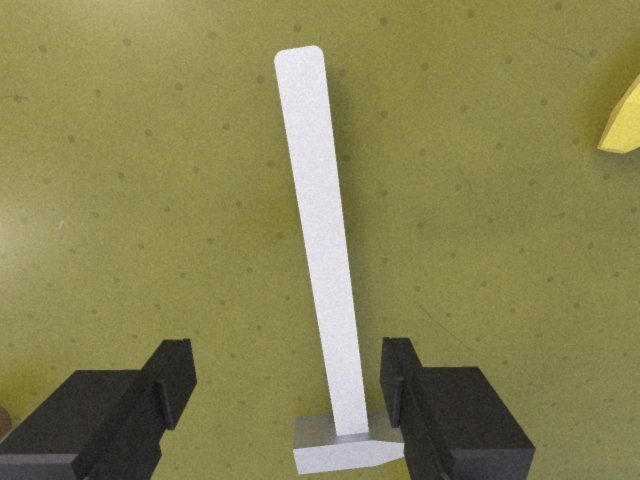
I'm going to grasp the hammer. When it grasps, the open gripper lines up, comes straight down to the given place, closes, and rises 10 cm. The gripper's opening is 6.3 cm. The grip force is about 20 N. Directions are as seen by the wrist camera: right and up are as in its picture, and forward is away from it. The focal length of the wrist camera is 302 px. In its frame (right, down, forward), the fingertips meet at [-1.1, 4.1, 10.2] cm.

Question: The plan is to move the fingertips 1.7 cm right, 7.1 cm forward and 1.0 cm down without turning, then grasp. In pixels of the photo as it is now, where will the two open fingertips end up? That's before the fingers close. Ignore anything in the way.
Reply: [275, 328] and [385, 327]

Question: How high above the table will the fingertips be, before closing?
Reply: 0.7 cm

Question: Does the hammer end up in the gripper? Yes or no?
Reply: Yes

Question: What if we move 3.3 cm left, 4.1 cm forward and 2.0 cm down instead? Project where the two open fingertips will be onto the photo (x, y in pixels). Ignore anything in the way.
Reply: [159, 369] and [293, 368]

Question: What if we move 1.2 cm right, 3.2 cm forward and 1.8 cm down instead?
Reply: [251, 370] and [392, 369]
